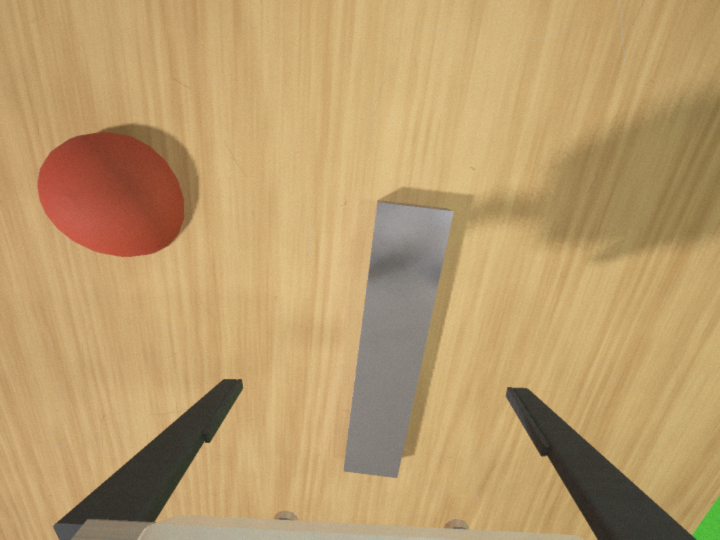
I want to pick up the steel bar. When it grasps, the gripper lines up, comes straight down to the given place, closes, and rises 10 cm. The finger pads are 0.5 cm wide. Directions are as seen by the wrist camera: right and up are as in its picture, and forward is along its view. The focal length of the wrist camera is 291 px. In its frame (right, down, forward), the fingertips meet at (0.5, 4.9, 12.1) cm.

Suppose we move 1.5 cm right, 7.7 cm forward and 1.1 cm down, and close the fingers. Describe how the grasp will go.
It's held firmly, and lifts cleanly.
